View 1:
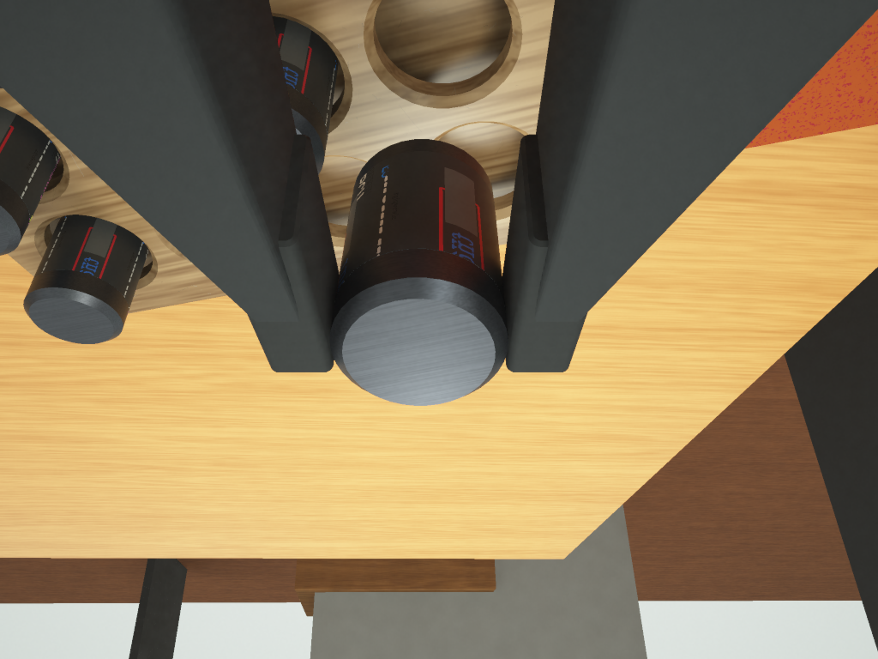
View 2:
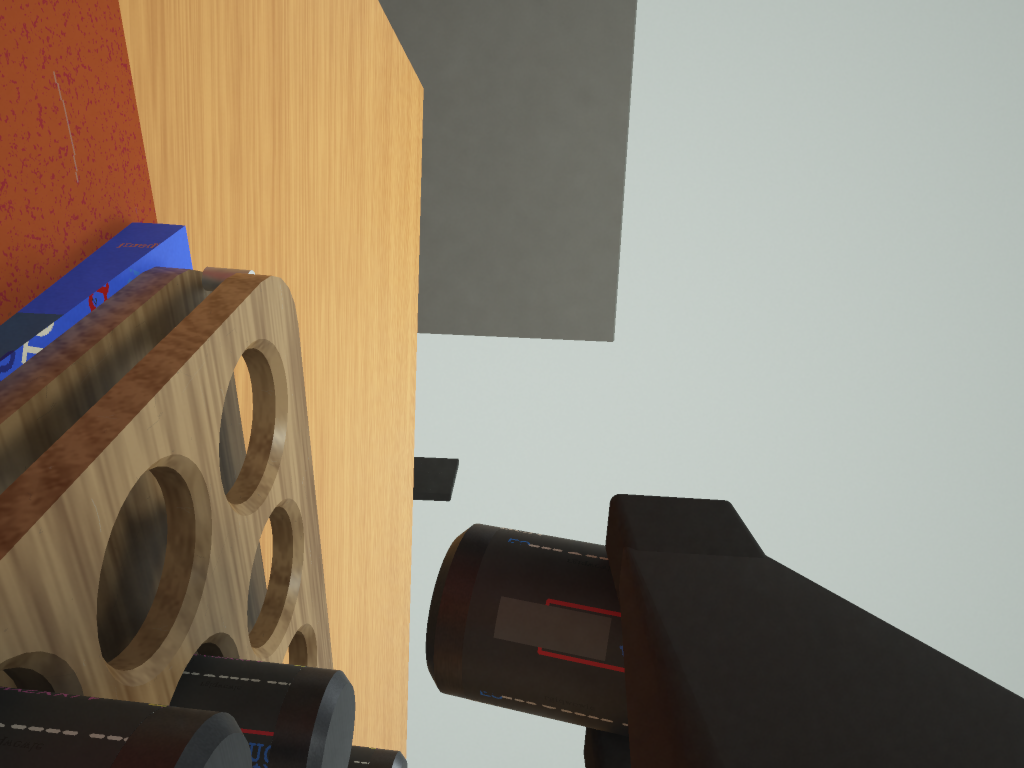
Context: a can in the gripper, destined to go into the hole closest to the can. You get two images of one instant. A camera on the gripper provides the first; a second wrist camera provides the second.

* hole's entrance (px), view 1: (442, 41)
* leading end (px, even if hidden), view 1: (423, 197)
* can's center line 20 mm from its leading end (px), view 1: (421, 263)
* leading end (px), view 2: (451, 604)
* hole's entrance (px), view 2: (162, 567)
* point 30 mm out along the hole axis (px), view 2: (353, 586)
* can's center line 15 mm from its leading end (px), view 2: (544, 622)
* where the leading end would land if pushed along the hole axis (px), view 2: (176, 575)
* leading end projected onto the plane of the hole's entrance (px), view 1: (426, 58)
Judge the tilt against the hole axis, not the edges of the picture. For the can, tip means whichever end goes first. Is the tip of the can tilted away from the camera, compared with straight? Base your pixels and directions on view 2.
Yes
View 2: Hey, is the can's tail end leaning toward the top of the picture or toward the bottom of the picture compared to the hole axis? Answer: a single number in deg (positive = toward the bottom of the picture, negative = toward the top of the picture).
5
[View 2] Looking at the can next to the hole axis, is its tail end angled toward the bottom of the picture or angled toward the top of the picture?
down
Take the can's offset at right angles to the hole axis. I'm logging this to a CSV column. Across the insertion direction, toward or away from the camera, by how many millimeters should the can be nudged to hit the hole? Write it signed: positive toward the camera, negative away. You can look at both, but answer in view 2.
5.4
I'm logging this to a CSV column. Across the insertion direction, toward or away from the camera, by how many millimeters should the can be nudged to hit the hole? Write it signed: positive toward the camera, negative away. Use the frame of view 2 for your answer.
5.4
